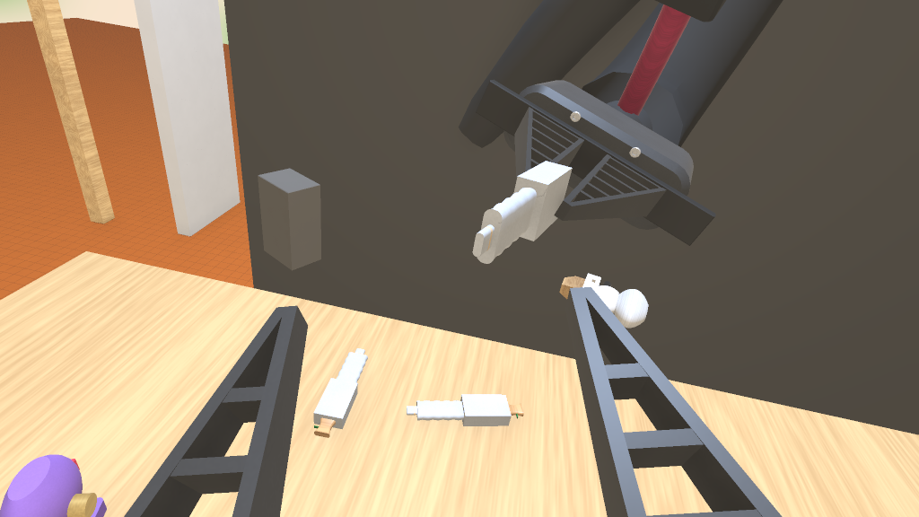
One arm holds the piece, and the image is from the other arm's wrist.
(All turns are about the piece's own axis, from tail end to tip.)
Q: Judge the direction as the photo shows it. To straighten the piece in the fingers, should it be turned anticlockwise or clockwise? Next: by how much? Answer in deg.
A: clockwise, 17.1°
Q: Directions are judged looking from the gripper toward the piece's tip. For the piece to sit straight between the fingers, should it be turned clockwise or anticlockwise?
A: anticlockwise
